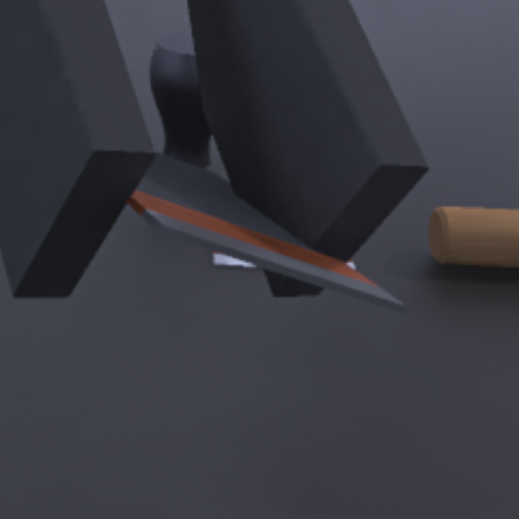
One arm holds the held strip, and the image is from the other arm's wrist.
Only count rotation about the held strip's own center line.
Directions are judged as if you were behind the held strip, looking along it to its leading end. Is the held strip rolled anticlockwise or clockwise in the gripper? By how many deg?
Anticlockwise, 15°

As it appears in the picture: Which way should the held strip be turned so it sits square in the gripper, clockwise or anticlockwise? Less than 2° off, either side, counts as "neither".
Anticlockwise

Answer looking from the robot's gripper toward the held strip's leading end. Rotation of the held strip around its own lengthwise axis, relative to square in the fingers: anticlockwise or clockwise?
Anticlockwise

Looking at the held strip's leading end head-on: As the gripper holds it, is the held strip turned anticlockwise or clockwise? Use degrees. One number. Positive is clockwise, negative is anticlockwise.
15
